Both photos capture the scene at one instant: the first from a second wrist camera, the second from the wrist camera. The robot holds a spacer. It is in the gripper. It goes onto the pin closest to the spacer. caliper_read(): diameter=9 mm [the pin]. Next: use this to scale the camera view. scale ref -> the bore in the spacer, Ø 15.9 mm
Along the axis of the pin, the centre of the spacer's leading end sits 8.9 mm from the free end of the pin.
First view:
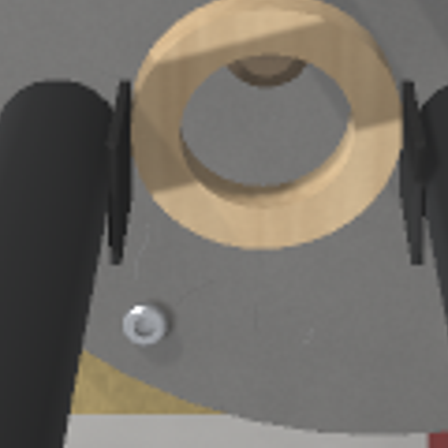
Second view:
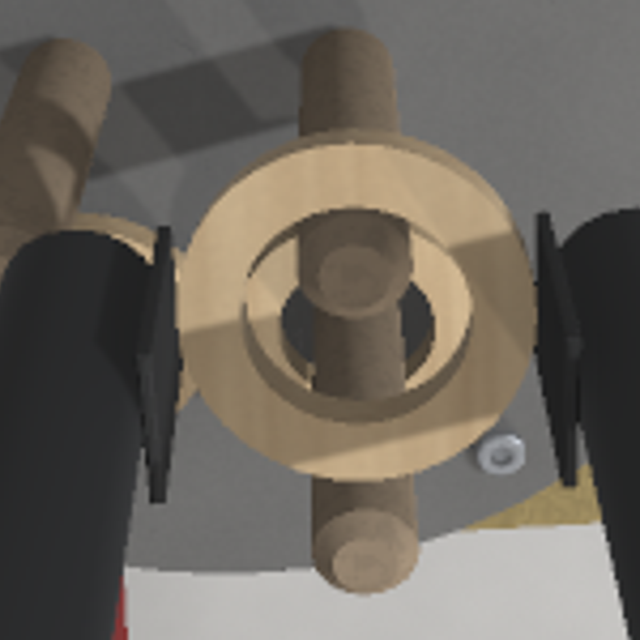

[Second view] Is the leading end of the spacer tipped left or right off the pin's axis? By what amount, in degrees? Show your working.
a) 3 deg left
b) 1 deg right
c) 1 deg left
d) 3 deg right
Leading end at (358, 297)
10 mm back along its center line: (351, 350)
If it were straight, that would be at (361, 370)
The difference has a component of 9.5 px left
At about 15.35 px/mm, that's 9.5 / 15.35 = 0.6 mm
Its tail end leans asin(0.6 / 10) = 3° that way, so its leading end points right
Answer: d
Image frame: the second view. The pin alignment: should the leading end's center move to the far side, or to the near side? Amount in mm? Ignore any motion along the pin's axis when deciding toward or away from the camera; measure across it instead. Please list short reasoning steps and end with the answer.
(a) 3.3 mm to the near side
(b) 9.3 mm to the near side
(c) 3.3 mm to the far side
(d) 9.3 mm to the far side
The second view: leading end at (358, 297), pin at (355, 277)
The first view: leading end at (264, 111), pin at (266, 48)
Let g be the gap along the axis, d the offset away from the second view's camera, and s the offset to the right in the second view
s ≈ 0.2 mm
In the second view it looks 1.4 mm out along the axis: 0.48 g + 0.88 d = 1.4
In the first view it looks 5.8 mm out along the axis: 0.3 g - 0.95 d = 5.8
Solving: g = 8.9 mm, d = -3.3 mm
Answer: c
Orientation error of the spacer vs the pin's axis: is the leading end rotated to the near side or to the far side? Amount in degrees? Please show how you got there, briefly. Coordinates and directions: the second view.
Leading end at (358, 297)
10 mm back along its center line: (351, 350)
If it were straight, that would be at (361, 370)
The difference has a component of 20.1 px to the near side
At about 13.07 px/mm, that's 20.1 / 13.07 = 1.5 mm
Its tail end leans asin(1.5 / 10) = 9° that way, so its leading end points to the far side
Answer: Far side, 9 deg
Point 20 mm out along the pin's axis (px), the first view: (266, 118)
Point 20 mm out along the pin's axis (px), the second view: (360, 421)
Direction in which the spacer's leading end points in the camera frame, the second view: [0.06, -0.19, 0.98]
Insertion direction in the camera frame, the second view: [-0.01, -0.34, 0.94]
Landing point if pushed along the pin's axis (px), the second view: (356, 239)
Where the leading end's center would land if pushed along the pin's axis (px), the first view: (264, 80)
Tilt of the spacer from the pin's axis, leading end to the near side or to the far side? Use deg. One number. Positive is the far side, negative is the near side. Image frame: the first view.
-9
